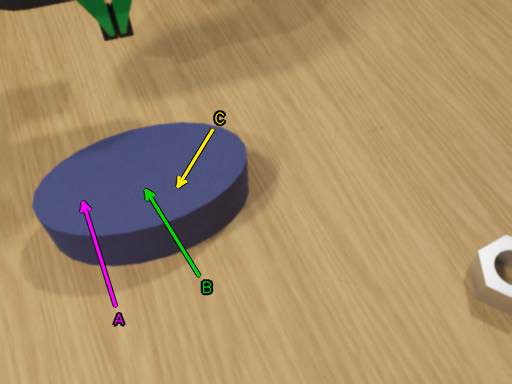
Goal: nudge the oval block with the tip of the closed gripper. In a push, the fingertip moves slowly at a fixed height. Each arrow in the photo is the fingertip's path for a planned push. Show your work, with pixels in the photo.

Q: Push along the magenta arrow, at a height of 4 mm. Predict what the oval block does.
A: Center of mass: [148, 192]
Path: [115, 305] to [83, 202]
Looking along the push, its line passes 43 mm left of the center of mass.
Pushing on the left turns it clockwise.
Answer: It slides, and turns clockwise by about 45° (seen from above).
